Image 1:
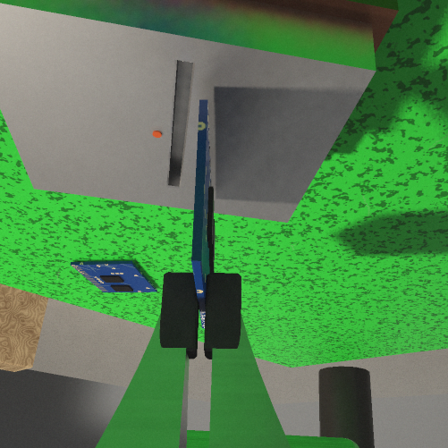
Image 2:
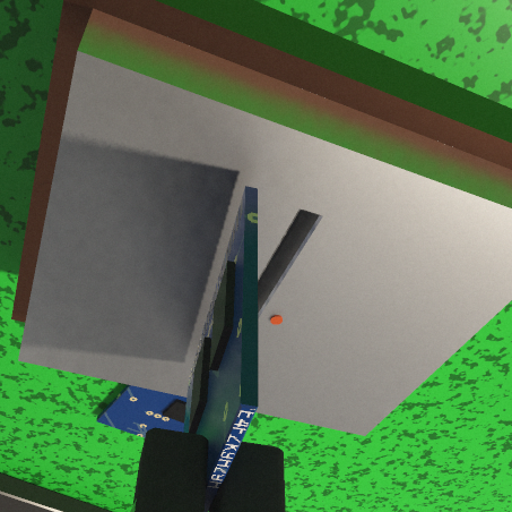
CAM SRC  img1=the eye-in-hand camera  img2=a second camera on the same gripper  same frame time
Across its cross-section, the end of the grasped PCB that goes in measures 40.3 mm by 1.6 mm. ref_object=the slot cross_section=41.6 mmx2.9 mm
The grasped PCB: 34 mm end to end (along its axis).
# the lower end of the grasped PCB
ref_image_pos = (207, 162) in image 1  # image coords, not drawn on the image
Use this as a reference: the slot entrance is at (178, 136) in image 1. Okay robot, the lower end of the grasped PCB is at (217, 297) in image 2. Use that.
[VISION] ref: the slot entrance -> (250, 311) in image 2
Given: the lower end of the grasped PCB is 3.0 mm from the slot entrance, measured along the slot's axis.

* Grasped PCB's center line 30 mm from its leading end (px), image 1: (202, 285)
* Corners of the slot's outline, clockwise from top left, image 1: (176, 61), (192, 64), (179, 187), (168, 186)
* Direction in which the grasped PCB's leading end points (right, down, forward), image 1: [0.01, -0.92, 0.40]
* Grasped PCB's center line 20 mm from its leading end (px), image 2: (210, 407)
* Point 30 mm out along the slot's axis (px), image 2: (258, 482)
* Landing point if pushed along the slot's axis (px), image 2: (217, 284)
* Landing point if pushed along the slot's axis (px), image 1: (208, 152)
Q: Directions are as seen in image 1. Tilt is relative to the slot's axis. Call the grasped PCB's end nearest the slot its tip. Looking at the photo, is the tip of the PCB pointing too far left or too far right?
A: It's pointing too far left.
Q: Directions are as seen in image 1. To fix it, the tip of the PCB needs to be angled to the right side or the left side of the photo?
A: It needs to be angled to the right side.
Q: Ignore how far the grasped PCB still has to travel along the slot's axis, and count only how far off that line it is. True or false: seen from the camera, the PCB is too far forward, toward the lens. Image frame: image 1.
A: False
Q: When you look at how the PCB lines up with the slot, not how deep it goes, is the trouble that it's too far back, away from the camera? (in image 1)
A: Yes
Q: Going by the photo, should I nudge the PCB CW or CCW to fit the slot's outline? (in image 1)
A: Nudge it 8.5° CW.
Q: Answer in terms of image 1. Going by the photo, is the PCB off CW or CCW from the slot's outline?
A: It's off 8.5° CCW.
